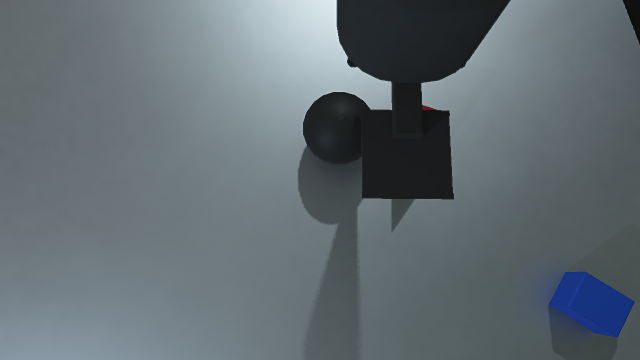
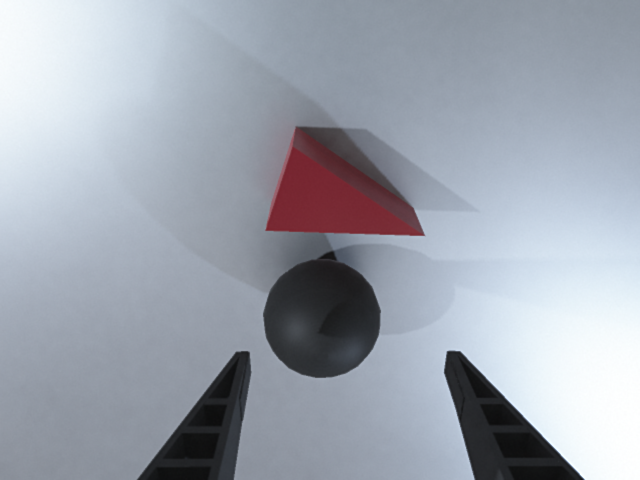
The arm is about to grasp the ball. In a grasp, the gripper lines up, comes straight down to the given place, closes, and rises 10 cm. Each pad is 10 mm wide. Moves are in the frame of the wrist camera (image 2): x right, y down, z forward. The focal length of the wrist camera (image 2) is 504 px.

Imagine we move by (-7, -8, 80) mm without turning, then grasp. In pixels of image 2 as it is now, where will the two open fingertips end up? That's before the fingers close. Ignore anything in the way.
(258, 308) and (391, 308)

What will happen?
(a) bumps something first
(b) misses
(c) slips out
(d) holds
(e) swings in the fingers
d

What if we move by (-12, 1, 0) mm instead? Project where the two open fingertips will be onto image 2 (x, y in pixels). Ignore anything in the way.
(216, 364) and (411, 363)

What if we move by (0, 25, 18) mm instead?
(257, 416) and (433, 415)

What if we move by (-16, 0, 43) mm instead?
(227, 337) and (383, 337)

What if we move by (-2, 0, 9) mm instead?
(249, 356) and (434, 355)
